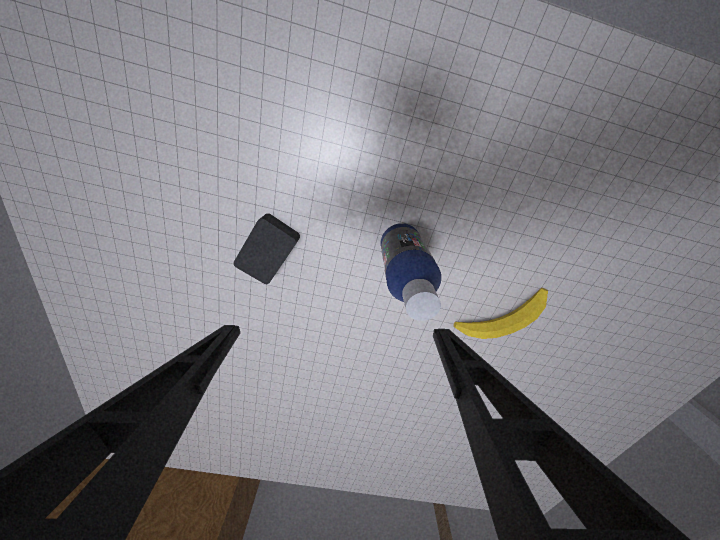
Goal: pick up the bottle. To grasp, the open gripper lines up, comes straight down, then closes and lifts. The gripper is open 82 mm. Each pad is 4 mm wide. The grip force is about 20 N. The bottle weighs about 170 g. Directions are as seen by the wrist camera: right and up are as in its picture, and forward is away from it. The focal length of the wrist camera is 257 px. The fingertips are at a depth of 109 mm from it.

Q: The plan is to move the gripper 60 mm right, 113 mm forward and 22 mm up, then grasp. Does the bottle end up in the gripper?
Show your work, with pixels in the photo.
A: Open fingertips: (370, 274) and (465, 275)
Their height above the table: 117 mm
Way in: clear.
The fingers overlap it by 24 mm from their tips.
They only catch its edge, so the first finger pushes it aside.
Answer: No

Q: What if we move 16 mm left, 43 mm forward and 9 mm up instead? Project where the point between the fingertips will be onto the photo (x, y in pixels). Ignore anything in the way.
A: (316, 298)

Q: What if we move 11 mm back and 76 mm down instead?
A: (333, 535)

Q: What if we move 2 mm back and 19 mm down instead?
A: (335, 378)

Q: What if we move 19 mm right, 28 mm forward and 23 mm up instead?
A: (375, 274)
